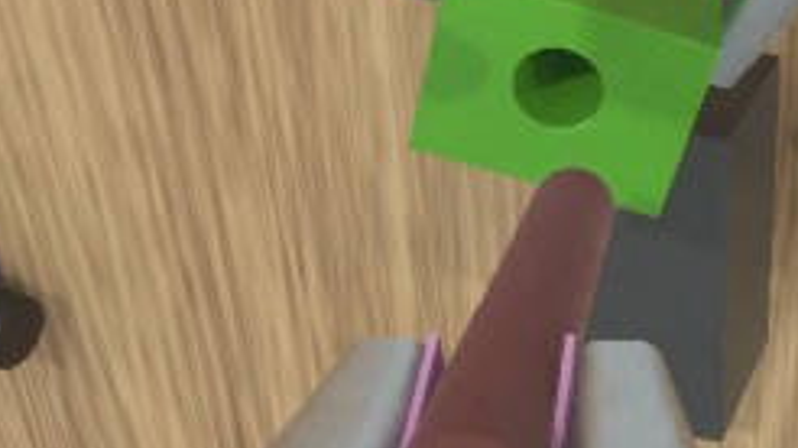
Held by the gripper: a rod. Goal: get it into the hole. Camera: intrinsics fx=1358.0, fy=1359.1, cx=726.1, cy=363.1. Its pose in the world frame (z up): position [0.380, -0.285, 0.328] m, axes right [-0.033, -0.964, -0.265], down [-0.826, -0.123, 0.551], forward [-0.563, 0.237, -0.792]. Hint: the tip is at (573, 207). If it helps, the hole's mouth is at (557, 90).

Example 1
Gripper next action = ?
Swing the rod's back end 4 degrees right and 22 degrees farther from the camera, pivoting on its tip. Move the rod 5 mm left. Then push it straight in.
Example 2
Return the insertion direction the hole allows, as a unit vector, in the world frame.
[0.14, 0.26, -0.96]
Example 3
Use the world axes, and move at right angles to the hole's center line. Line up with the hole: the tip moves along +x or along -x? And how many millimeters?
2 mm +x
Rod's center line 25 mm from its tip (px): (553, 261)
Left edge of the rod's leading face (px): (533, 199)
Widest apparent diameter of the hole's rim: 92 px
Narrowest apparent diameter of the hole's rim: 78 px
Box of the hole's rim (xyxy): [512, 49, 603, 129]
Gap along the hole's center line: 26 mm
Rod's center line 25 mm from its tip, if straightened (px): (555, 334)
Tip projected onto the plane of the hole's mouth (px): (589, 98)
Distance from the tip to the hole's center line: 5 mm
